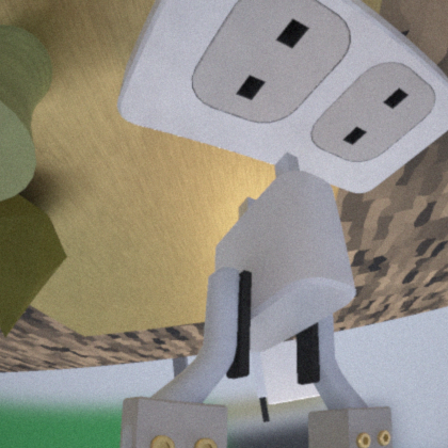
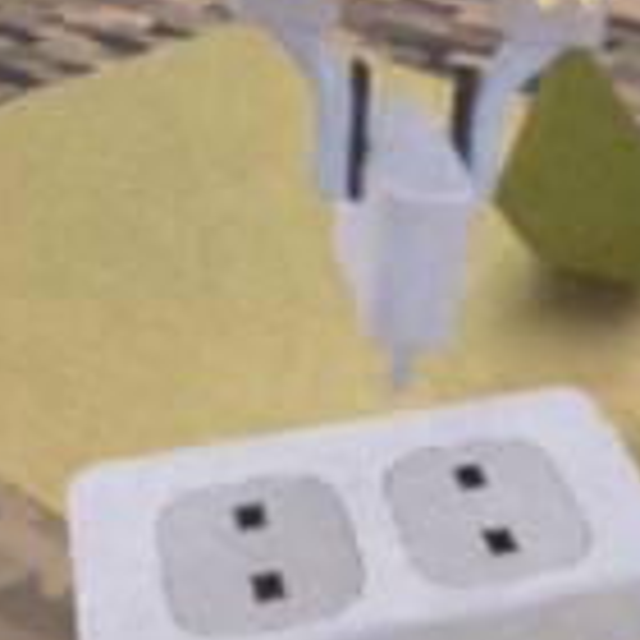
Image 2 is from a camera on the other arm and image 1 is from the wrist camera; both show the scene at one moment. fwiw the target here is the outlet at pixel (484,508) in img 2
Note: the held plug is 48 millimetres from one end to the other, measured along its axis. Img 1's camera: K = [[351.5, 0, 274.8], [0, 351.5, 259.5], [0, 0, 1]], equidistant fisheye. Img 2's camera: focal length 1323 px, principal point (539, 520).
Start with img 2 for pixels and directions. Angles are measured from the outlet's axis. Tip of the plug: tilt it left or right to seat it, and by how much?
Right by 8.9°
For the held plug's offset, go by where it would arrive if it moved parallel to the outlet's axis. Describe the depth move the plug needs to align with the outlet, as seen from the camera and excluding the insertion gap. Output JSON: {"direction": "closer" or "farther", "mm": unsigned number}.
{"direction": "closer", "mm": 25}
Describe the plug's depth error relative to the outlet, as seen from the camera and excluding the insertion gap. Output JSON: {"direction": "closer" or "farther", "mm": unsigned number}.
{"direction": "farther", "mm": 25}
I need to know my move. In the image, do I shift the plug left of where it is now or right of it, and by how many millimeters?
Right of it, 20 mm
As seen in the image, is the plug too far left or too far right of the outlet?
Too far left
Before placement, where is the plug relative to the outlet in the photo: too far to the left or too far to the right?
It's too far to the left.
